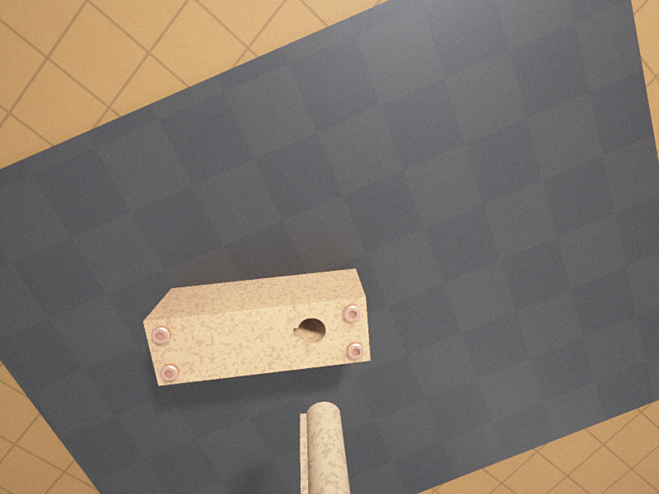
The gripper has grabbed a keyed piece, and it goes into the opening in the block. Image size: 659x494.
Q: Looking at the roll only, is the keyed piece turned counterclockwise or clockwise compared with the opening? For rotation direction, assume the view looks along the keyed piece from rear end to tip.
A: Clockwise
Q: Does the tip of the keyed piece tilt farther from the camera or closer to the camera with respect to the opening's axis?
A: Closer
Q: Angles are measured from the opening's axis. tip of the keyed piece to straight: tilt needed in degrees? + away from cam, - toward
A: +5°
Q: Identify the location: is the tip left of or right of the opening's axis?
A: Right
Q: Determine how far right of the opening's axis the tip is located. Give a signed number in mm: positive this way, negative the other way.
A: +2
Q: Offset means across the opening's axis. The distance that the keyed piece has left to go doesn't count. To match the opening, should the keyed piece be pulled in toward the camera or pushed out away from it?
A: Pulled in
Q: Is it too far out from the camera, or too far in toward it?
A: Too far out from the camera, 2 mm.
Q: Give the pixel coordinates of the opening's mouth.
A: (311, 331)
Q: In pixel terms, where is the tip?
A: (323, 414)
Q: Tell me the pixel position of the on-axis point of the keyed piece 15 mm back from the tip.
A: (326, 460)
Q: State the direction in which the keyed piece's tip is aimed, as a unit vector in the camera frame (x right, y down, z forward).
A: [-0.09, -0.35, 0.93]
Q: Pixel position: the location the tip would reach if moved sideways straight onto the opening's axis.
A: (313, 409)
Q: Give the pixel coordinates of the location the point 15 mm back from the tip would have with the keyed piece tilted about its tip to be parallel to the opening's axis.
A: (325, 456)
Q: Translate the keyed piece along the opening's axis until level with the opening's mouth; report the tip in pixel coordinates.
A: (318, 335)
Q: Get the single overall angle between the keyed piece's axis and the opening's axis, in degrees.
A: 5
